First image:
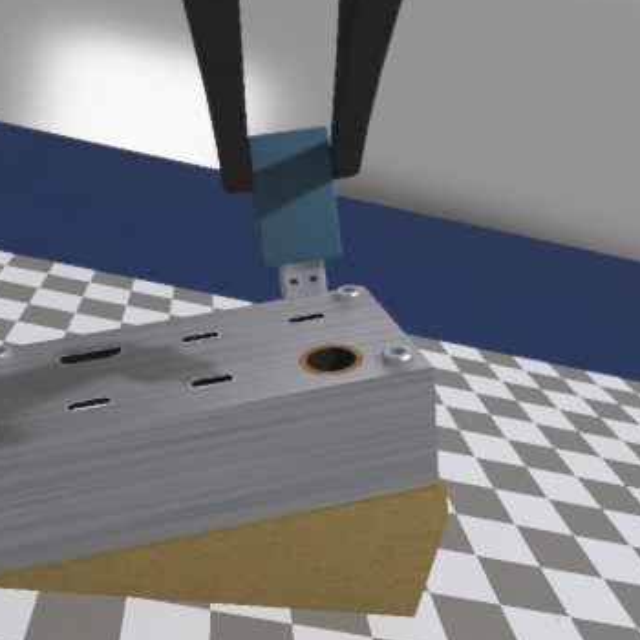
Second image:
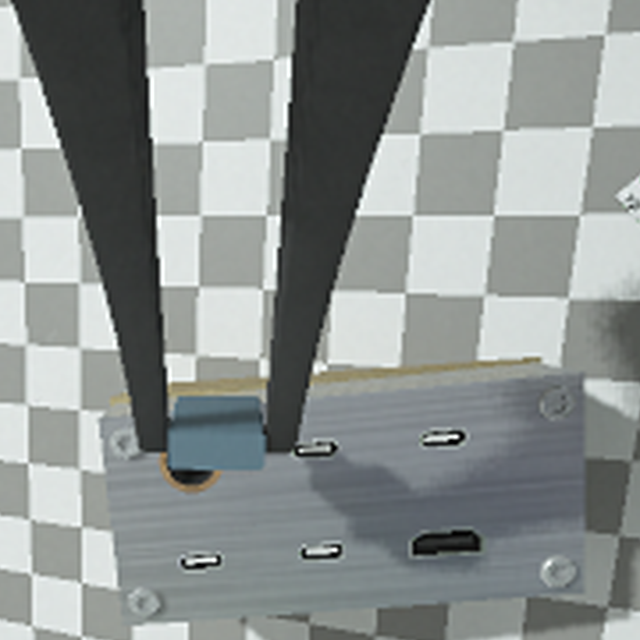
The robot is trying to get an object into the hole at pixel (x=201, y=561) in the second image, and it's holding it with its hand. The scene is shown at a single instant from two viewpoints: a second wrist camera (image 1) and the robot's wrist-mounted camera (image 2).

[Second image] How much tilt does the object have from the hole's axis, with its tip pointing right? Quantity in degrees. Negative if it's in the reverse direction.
0
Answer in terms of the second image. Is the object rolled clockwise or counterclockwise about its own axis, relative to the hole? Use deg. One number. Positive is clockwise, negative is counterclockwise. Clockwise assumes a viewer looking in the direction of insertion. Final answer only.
6
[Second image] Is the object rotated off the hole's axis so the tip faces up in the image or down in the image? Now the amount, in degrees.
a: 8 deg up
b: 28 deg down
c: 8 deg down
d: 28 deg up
a
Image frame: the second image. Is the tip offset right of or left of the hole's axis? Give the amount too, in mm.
right, 3.3 mm
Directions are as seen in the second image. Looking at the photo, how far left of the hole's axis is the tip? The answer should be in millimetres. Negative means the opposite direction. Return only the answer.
-3.3
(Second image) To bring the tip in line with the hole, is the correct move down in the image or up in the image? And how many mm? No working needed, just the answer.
down, 36.5 mm
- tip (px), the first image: (305, 296)
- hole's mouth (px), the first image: (306, 318)
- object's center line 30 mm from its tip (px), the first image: (285, 133)
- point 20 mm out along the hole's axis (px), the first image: (298, 239)
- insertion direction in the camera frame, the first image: [0.12, 0.94, 0.32]
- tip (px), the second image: (218, 401)
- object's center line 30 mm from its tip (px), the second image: (216, 451)
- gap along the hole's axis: 21.5 mm
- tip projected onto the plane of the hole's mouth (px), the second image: (219, 390)
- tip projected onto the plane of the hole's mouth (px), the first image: (315, 398)
